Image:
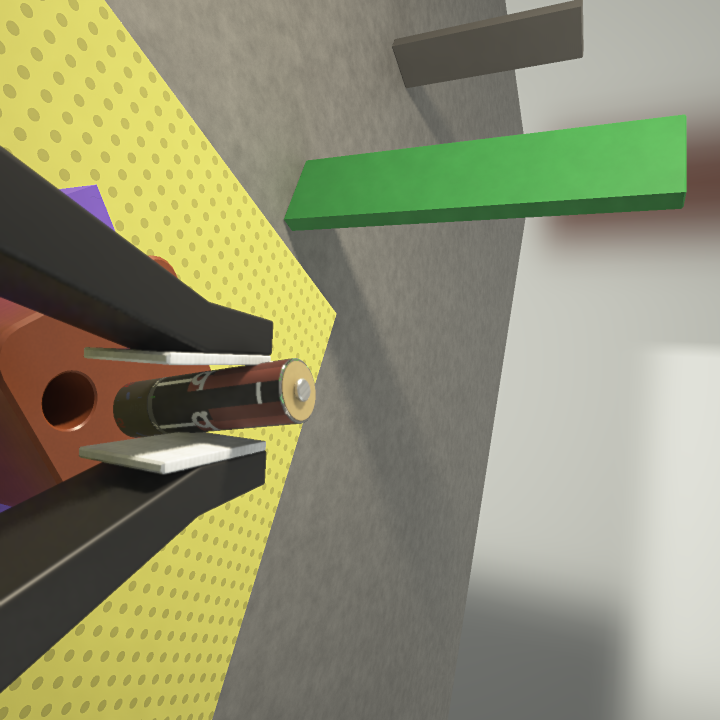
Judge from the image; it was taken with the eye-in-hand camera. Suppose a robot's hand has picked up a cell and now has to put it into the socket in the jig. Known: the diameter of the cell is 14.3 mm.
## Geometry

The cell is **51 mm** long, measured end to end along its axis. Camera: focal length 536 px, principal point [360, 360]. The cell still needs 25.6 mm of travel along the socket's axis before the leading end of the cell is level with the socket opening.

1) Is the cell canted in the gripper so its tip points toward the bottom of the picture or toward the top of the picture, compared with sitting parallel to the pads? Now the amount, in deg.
down, 10°

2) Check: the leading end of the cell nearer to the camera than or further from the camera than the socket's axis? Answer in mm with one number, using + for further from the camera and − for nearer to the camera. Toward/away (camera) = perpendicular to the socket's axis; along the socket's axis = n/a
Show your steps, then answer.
Tip at [135, 409], socket at [70, 400]
Gap along the axis ≈ 25.6 mm
Pushed straight in, it lands at [69, 401]
Its miss has a component of 1.5 px nearer to the camera
Scale that way ≈ 3.26 px/mm
Offset = 1.5 / 3.26 = 0.5 mm
So: -0.5

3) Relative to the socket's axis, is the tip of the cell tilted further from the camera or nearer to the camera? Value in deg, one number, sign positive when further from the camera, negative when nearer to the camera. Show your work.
If it were straight, the cell would be seen about 43° from end-on
It's seen about 41° from end-on
Its tail end leans 43 - 41 = 2° nearer to the camera, so its tip points further from the camera
So: 2
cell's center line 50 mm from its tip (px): [299, 390]
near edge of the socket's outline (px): [43, 397]
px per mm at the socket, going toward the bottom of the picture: 3.7
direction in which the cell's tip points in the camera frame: [-0.89, 0.12, 0.44]
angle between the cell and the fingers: 89°
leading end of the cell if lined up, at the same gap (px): [137, 409]
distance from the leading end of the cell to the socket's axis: 0.5 mm
